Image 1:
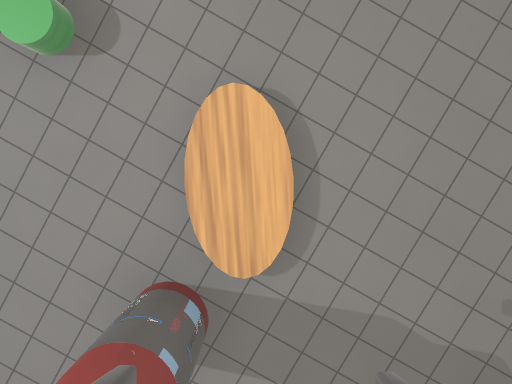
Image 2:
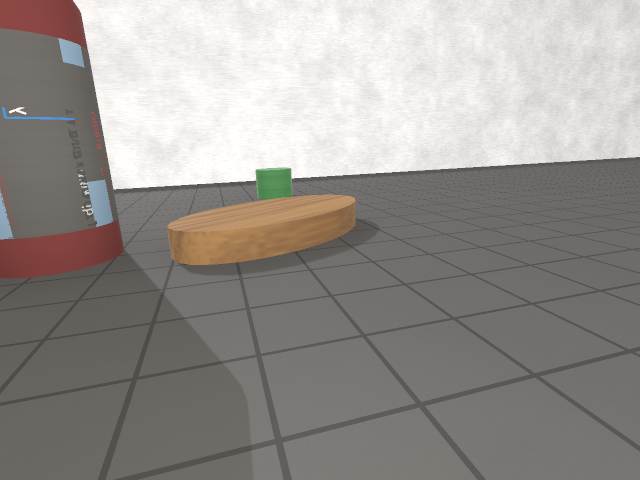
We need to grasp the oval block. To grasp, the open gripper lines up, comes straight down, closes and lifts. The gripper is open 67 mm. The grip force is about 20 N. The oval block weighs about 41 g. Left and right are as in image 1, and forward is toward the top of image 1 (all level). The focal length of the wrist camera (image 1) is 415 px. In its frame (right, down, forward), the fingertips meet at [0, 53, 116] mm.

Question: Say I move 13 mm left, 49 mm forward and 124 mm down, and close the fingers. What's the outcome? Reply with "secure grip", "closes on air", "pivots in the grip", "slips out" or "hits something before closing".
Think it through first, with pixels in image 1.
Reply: Open fingertips: [180, 181] and [297, 183]
Their height above the table: 7 mm
Way in: clear.
The fingers overlap it by 6 mm from their tips.
Width at the pads: 60 mm
Once gripped, the pads press on it head-on.
Weight: about 41 g
Center of mass: [239, 181], 1 mm horizontally from the middle of where it's gripped
The pads can hold that.
Answer: secure grip
